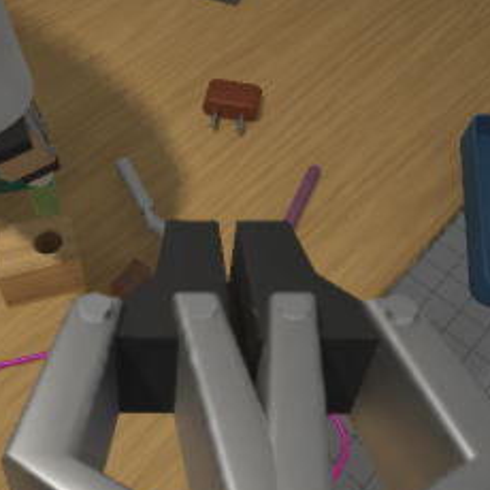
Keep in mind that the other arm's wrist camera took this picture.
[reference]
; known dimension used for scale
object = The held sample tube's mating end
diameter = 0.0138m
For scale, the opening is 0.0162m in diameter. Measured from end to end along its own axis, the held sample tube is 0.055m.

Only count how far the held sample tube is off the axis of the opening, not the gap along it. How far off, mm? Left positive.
-5.0 mm
